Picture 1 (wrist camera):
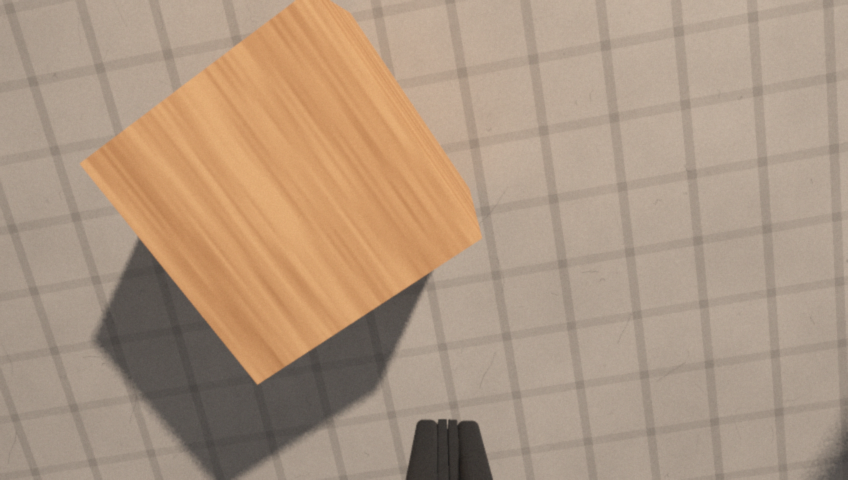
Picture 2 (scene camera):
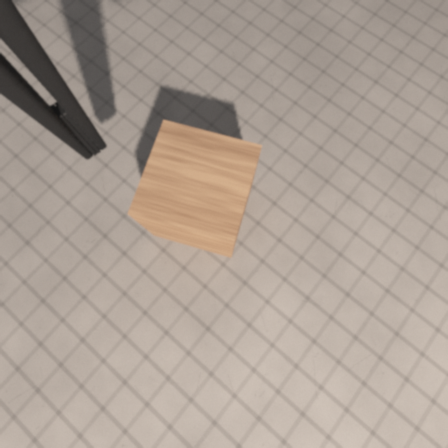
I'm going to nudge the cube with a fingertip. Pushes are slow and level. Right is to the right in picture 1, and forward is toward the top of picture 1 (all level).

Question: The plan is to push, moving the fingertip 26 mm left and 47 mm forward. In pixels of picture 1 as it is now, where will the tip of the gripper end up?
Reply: [339, 255]

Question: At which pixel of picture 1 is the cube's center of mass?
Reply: [308, 178]

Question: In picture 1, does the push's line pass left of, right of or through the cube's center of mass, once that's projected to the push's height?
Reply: Through it

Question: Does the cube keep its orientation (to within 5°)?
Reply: Yes
